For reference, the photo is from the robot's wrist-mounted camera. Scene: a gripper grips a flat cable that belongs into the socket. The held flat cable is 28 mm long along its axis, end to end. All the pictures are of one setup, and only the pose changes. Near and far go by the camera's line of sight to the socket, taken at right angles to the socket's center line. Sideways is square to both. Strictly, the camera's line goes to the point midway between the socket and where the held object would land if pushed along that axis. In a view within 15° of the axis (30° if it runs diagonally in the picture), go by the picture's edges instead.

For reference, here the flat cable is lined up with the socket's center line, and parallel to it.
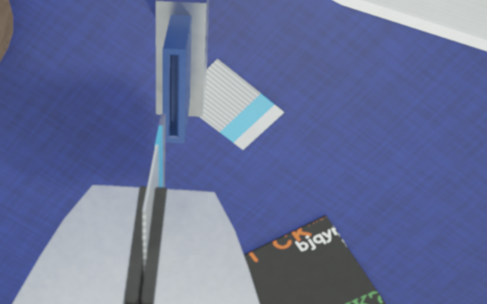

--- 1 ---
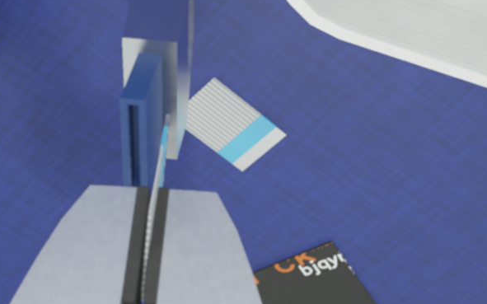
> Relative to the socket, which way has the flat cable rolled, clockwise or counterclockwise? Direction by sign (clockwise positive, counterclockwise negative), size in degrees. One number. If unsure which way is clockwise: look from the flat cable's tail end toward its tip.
5
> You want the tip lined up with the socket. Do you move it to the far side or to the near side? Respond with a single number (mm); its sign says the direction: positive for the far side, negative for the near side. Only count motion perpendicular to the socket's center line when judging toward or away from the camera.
2
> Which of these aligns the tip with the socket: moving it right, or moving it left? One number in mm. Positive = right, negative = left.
-6
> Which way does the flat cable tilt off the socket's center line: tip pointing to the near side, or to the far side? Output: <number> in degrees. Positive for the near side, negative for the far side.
-4
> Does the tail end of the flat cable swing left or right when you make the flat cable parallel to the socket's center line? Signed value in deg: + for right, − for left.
-3

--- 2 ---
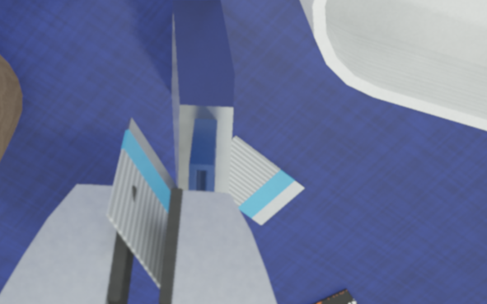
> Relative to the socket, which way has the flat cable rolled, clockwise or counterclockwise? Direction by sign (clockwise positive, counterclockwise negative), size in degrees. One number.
-30
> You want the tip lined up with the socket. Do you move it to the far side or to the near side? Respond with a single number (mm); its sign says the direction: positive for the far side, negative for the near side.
12
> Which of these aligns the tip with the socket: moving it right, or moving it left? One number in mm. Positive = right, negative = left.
10
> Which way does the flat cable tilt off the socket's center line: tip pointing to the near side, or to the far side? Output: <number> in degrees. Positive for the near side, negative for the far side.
0
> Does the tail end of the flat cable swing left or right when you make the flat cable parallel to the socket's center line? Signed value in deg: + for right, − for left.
-1

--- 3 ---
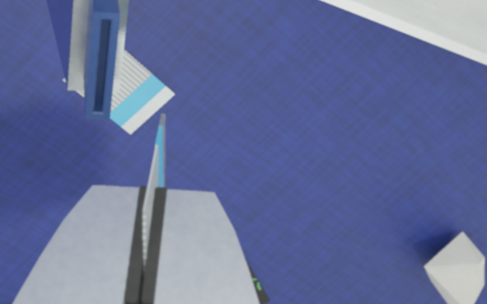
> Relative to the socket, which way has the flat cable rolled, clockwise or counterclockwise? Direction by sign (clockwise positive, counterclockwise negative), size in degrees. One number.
-7
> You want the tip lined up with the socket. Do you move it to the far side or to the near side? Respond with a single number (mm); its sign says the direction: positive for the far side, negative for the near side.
-14
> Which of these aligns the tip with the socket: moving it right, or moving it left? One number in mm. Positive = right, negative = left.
-9
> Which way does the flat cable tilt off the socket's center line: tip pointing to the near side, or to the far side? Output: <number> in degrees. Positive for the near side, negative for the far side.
-1
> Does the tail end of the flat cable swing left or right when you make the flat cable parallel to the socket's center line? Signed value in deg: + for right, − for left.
12

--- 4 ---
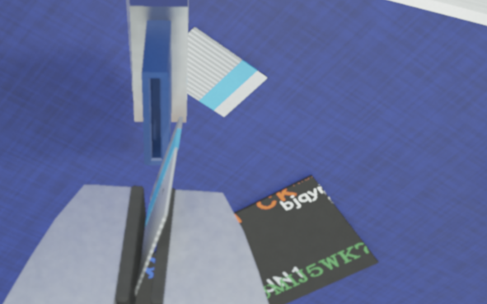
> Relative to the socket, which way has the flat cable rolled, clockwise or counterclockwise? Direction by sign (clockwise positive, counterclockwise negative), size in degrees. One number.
16
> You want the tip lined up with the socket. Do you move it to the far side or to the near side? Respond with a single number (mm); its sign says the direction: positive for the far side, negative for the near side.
-5
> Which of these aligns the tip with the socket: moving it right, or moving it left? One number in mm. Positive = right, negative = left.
-2
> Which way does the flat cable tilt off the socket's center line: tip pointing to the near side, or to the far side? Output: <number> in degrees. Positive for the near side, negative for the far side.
-9
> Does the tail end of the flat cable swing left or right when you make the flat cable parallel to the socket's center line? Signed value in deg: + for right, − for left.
4

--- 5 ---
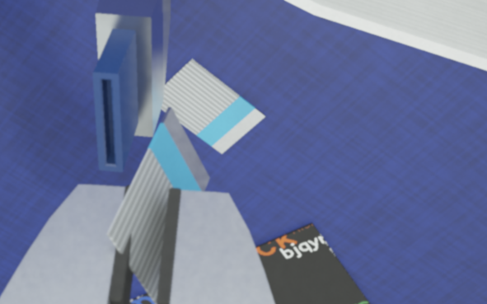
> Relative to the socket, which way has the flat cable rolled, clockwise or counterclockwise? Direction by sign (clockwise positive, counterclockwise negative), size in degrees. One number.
-22
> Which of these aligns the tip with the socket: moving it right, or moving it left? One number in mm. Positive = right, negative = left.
-15
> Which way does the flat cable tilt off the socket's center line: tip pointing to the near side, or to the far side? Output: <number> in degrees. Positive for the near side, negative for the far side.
14
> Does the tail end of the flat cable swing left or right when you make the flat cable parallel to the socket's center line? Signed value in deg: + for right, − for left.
8

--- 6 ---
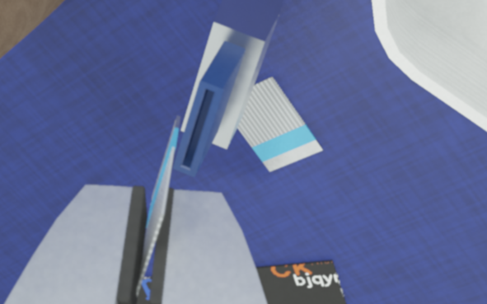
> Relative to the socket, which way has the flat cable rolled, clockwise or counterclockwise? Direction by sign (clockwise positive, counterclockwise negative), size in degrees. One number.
0
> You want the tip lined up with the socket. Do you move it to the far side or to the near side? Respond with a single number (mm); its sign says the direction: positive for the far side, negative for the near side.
-1
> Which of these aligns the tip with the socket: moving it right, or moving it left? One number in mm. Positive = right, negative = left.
3
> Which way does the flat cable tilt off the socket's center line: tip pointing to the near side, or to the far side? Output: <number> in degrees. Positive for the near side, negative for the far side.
-8
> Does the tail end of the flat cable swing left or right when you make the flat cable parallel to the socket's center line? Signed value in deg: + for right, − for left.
-12

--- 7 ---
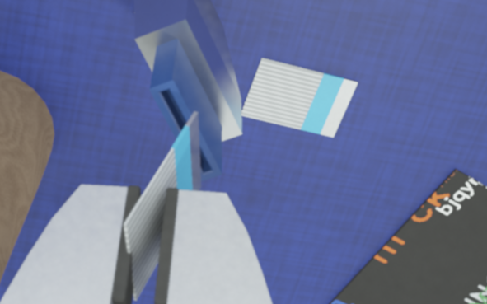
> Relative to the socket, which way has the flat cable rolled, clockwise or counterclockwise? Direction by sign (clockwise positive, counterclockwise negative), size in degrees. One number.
23
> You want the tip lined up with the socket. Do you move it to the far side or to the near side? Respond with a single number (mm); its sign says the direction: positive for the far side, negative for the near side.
-1
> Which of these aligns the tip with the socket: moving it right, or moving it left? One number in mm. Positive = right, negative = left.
-2
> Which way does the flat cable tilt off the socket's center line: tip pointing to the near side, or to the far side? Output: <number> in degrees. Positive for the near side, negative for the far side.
10
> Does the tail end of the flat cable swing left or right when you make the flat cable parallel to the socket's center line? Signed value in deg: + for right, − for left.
20
